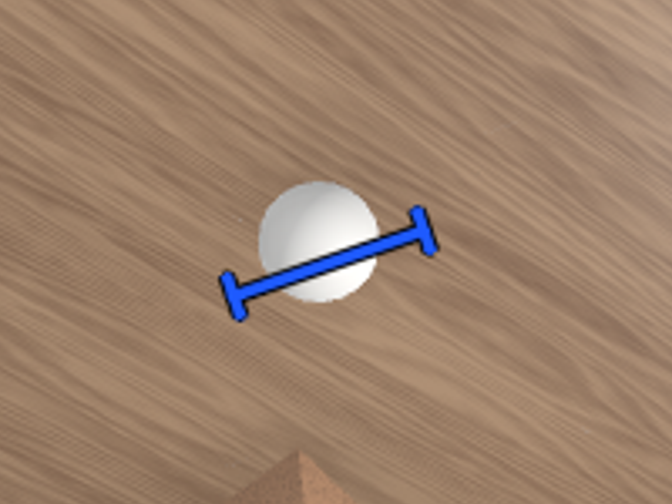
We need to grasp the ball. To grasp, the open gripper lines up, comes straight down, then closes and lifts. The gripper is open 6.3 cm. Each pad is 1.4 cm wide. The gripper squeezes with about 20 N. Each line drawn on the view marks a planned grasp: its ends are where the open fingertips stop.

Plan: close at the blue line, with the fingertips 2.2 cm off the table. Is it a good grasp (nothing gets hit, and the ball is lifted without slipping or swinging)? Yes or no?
Yes
